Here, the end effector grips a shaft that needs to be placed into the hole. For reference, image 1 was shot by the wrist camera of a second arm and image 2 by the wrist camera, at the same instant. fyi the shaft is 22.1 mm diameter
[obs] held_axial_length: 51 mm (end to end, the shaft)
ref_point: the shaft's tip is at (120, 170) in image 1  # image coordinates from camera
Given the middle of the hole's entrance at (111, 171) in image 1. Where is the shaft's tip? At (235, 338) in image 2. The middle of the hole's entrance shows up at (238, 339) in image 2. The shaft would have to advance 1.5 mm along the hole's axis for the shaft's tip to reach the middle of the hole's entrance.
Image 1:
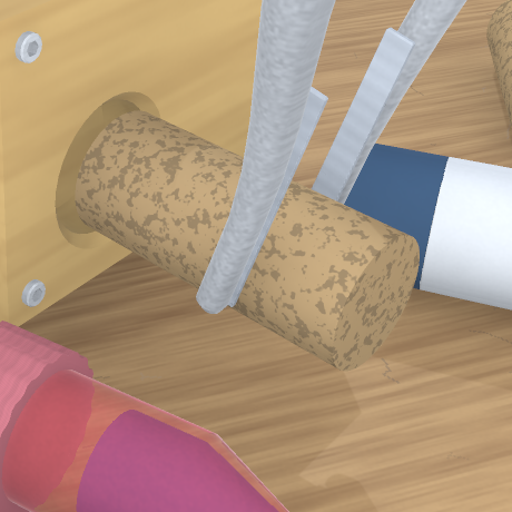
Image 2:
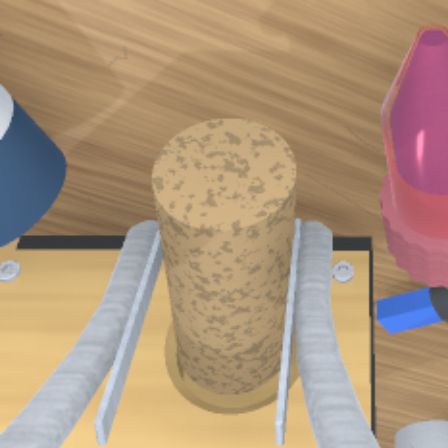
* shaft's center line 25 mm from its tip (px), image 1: (235, 230)
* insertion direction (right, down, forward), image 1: [-0.74, -0.36, 0.57]
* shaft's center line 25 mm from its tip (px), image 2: (230, 266)
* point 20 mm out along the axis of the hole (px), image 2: (229, 286)
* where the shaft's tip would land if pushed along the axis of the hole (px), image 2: (235, 342)
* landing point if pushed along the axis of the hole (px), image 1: (113, 168)
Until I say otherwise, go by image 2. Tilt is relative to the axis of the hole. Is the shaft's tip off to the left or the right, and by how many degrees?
The left, 3°
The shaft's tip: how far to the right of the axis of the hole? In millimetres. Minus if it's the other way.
-0.6
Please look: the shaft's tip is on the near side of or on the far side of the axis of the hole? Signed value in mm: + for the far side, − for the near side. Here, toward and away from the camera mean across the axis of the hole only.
-0.4
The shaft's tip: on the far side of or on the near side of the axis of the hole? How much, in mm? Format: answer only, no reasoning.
near side, 0.4 mm
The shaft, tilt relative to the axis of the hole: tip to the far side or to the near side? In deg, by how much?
near side, 1 degree
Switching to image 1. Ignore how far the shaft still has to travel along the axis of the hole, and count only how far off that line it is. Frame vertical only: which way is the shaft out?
Toward the top
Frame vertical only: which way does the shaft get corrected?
Toward the bottom
